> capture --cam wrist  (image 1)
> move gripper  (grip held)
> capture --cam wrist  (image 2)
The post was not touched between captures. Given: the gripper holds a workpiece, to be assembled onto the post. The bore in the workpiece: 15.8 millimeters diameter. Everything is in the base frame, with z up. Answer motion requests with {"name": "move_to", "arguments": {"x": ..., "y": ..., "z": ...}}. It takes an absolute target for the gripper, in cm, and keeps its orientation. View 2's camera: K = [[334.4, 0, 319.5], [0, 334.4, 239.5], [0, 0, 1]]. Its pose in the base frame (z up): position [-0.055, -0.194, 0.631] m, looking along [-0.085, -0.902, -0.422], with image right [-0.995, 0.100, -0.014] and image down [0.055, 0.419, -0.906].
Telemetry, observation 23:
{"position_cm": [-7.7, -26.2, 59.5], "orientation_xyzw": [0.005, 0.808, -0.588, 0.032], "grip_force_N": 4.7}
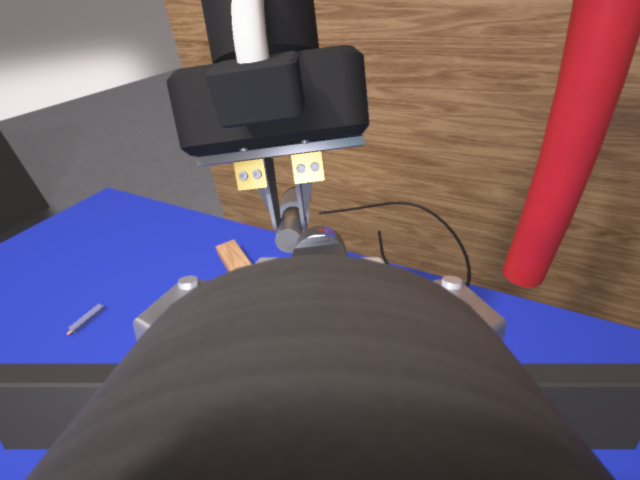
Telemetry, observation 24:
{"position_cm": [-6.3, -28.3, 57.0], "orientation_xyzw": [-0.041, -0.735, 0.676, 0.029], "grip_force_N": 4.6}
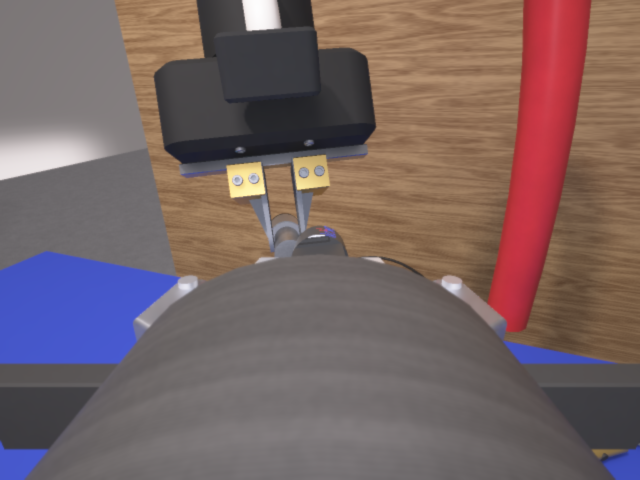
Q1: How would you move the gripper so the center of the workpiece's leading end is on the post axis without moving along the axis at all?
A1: {"name": "move_to", "arguments": {"x": -4.8, "y": -28.2, "z": 56.8}}
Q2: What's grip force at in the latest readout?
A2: 4.6 N
